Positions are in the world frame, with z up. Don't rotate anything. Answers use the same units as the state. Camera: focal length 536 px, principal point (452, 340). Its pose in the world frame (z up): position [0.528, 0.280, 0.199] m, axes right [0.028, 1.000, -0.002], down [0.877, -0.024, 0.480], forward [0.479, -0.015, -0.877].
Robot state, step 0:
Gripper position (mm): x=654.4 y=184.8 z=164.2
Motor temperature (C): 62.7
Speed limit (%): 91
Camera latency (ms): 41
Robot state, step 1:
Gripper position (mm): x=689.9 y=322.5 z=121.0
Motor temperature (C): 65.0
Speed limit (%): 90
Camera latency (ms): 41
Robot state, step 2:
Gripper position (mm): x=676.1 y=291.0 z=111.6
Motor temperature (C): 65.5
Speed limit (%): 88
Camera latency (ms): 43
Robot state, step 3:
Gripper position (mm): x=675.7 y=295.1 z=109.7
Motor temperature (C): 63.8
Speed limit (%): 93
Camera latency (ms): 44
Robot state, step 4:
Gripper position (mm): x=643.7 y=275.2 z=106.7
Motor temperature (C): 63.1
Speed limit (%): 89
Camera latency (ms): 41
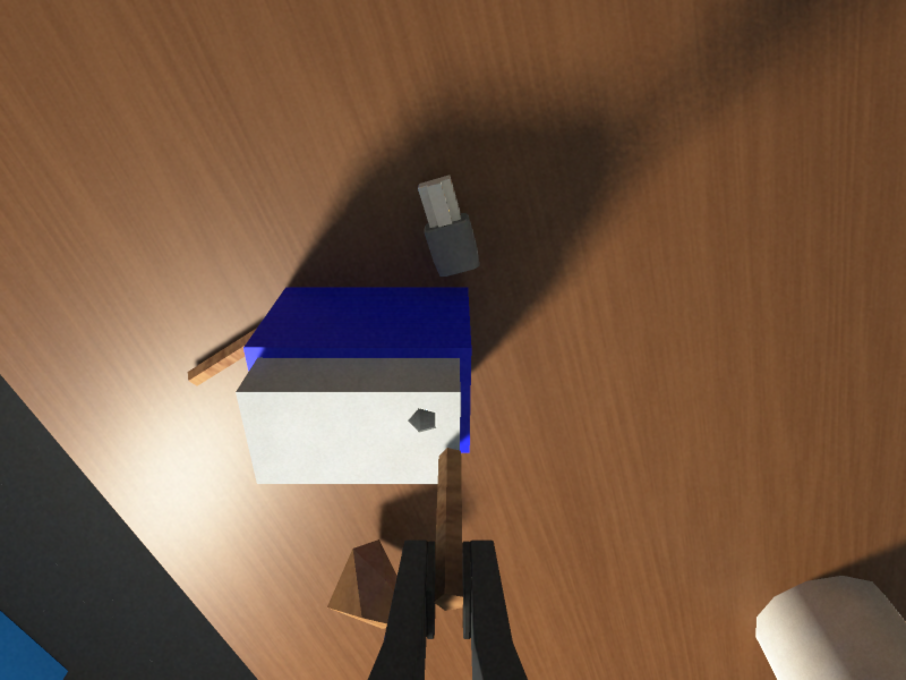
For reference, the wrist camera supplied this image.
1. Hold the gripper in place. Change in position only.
x=0.0 y=0.0 z=0.0
